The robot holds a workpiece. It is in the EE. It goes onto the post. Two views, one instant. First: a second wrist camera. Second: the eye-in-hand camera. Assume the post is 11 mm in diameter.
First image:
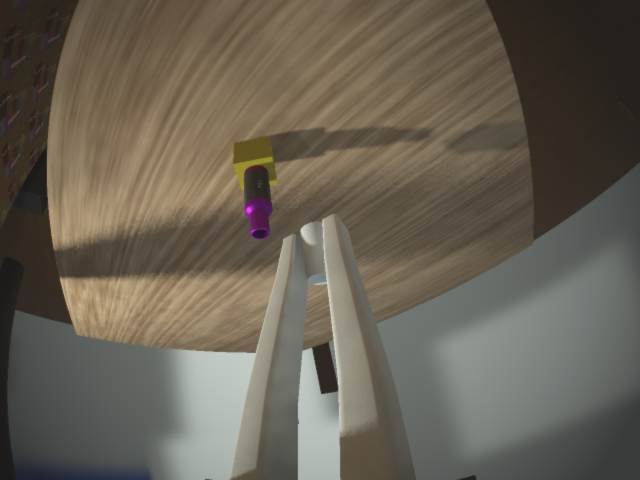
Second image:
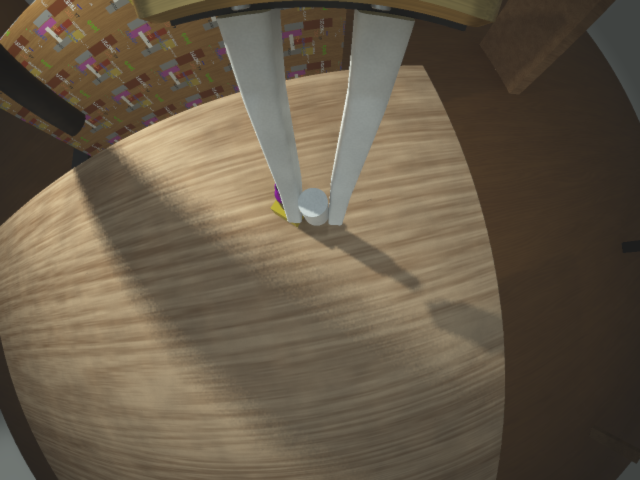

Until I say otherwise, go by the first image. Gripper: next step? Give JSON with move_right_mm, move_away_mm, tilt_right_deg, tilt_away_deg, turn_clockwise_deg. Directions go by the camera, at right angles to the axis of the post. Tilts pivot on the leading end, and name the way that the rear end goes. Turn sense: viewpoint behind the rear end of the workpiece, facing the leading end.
{"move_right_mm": -30.6, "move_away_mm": -3.4, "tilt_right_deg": 3, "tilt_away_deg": -2, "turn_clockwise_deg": 0}
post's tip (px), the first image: x=260, y=234
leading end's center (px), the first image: x=314, y=229
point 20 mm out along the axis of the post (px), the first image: x=263, y=265
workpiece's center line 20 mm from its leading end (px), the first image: x=320, y=260
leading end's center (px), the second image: x=316, y=213
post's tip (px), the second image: x=282, y=186
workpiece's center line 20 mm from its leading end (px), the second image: x=314, y=206
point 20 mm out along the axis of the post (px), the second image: x=277, y=176
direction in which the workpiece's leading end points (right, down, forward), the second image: [0.08, 0.08, 0.99]
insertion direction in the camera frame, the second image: [0.02, 0.08, 1.00]
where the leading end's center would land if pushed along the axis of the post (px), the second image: x=316, y=213
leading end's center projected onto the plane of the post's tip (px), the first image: x=314, y=228
